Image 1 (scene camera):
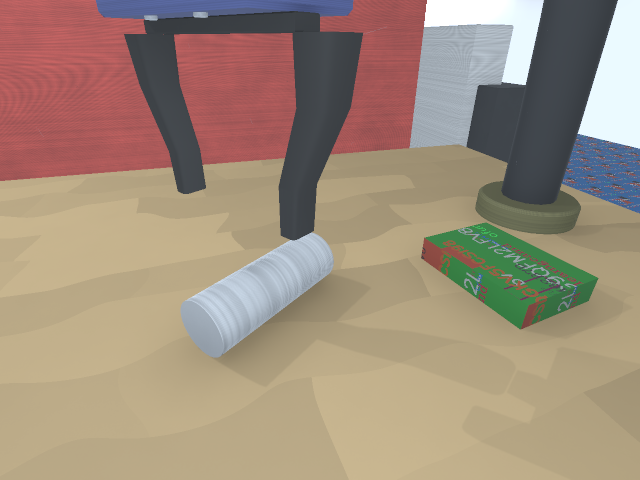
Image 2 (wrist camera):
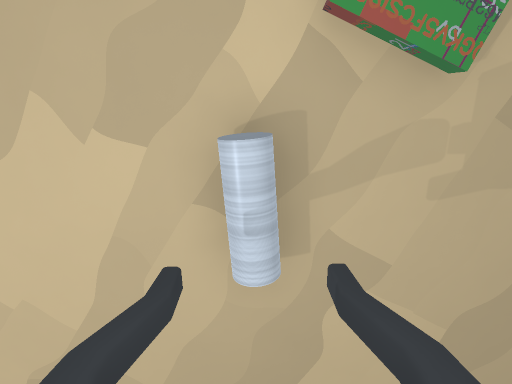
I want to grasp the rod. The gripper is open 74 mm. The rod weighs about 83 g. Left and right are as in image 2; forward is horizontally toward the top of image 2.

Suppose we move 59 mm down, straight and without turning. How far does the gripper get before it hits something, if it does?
All the way

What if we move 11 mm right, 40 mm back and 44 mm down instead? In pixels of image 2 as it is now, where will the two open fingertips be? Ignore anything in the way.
[215, 293] and [324, 291]

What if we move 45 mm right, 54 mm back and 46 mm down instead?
[265, 308] and [370, 306]
